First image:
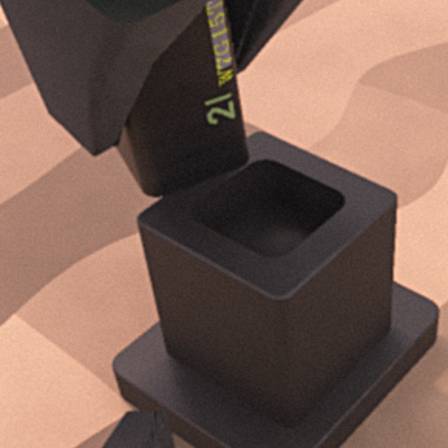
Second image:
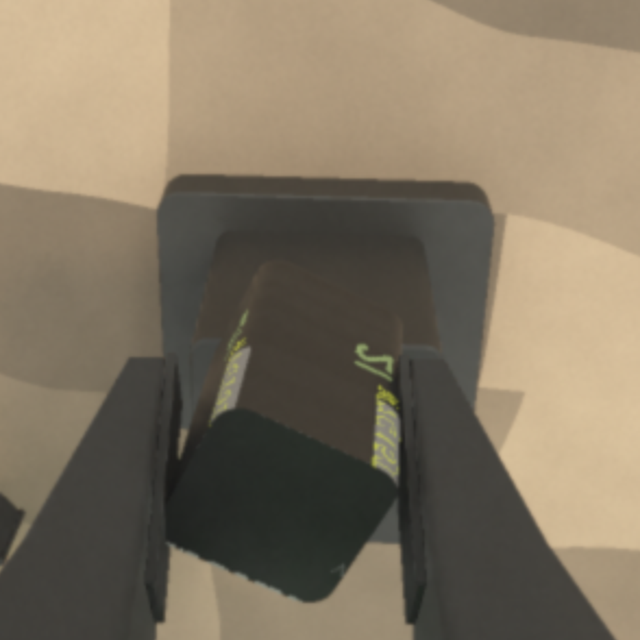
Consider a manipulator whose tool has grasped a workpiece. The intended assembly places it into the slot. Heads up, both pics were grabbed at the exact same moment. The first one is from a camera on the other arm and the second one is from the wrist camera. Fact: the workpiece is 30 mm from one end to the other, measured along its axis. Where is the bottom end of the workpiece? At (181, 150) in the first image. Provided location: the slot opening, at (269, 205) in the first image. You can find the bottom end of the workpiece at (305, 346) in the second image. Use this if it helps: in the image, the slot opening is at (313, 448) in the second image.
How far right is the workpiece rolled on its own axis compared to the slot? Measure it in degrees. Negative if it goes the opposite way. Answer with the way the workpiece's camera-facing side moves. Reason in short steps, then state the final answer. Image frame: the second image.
Across its tip, its midline runs from (234, 313) to (375, 378)
Matched to the slot, that would run from (228, 341) to (383, 351)
So it's rolled about 25° right
Answer: 25
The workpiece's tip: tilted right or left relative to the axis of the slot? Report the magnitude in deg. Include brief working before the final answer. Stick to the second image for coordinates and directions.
Tip at (305, 346)
20 mm back along its center line: (286, 448)
If it were straight, that would be at (299, 448)
The difference has a component of 13.5 px left
At about 9.8 px/mm, that's 13.5 / 9.8 = 1.4 mm
Its back end leans asin(1.4 / 20) = 4° that way, so its tip points right
Answer: 4° right
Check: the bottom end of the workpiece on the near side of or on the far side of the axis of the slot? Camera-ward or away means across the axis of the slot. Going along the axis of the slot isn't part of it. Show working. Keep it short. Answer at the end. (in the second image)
The second image: tip at (305, 346), slot at (313, 448)
The first image: tip at (181, 150), slot at (269, 205)
Let g be the gap along the axis, d the offset away from the second image's camera, and s the offset to the right in the second image
s ≈ -1.6 mm
In the second image it looks -11.9 mm out along the axis: 0.6 g + 0.8 d + 0.01 s = -11.9
In the first image it looks 10.1 mm out along the axis: 0.77 g - 0.44 d + 0.45 s = 10.1
Solving: g = 3.9 mm, d = -17.8 mm
Answer: Near side
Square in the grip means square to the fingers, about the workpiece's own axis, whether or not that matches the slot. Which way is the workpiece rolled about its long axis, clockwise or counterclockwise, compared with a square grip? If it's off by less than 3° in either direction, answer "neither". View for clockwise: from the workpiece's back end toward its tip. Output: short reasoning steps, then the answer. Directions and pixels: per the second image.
Across its tip, its midline runs from (234, 313) to (375, 378)
Square in the fingers, that would run from (228, 341) to (383, 351)
So it's rolled about 24° clockwise
Answer: Clockwise
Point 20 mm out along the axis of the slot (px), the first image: (260, 99)
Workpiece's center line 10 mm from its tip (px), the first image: (170, 100)
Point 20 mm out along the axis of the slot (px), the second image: (309, 555)
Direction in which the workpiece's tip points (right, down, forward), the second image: [0.10, -0.44, 0.89]
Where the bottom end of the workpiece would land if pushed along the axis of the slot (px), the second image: (306, 329)
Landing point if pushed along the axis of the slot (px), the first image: (184, 169)
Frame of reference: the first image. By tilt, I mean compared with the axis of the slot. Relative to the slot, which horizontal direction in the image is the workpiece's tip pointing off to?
Right
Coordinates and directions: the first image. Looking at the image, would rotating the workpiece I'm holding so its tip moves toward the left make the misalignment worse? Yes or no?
No
